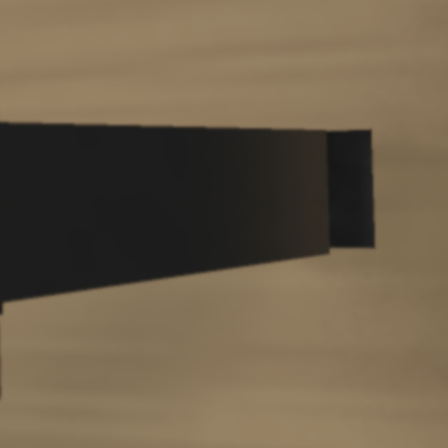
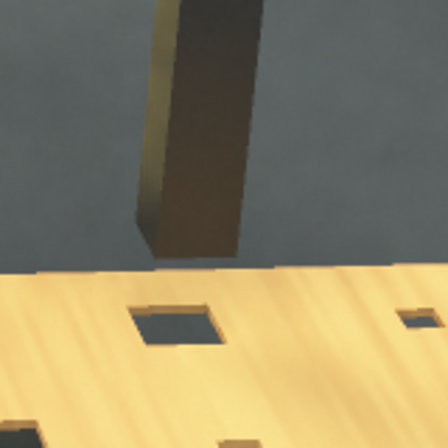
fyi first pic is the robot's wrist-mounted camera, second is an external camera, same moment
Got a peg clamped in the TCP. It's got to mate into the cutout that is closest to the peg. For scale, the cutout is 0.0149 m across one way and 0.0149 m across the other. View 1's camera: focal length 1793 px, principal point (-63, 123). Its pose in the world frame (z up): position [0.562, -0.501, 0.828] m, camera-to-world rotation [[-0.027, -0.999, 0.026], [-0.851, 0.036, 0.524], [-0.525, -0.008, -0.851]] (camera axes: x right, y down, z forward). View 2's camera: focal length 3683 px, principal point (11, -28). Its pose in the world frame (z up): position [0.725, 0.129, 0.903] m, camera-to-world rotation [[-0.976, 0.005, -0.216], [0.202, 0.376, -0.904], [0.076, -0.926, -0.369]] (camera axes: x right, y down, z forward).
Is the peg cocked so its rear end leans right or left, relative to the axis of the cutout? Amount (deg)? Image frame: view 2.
0°
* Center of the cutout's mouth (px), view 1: (315, 189)
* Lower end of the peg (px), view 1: (268, 192)
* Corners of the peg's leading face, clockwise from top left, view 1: (210, 133), (326, 129), (329, 254), (213, 254)
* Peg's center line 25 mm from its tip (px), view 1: (182, 197)
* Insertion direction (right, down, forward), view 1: [0.52, 0.01, 0.85]
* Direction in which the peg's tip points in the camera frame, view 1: [0.53, 0.01, 0.85]
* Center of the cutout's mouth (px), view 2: (177, 324)
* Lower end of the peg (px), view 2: (185, 239)
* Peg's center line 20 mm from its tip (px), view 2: (196, 134)
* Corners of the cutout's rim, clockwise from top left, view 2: (126, 306), (207, 304), (228, 343), (145, 346)
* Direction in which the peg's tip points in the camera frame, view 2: [-0.07, 0.93, 0.37]
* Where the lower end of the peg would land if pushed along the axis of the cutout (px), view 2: (176, 324)
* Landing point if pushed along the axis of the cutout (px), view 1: (317, 189)
